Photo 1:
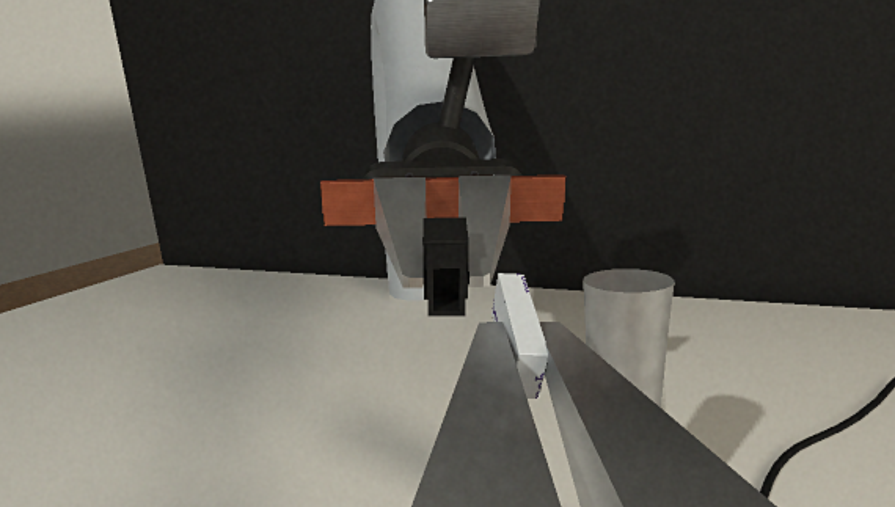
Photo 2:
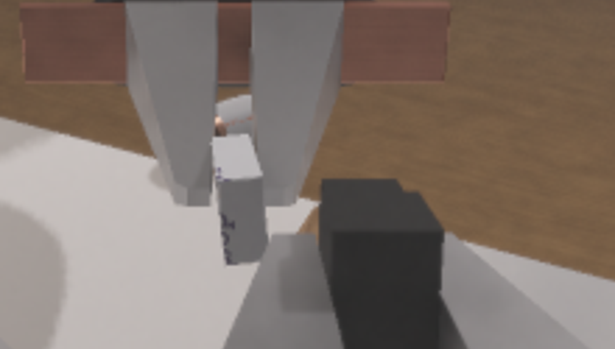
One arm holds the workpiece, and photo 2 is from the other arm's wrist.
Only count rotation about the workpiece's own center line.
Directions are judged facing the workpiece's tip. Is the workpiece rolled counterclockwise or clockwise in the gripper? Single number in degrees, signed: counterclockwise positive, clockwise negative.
5.6
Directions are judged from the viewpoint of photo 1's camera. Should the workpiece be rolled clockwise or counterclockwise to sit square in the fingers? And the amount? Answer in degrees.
counterclockwise, 5.6°
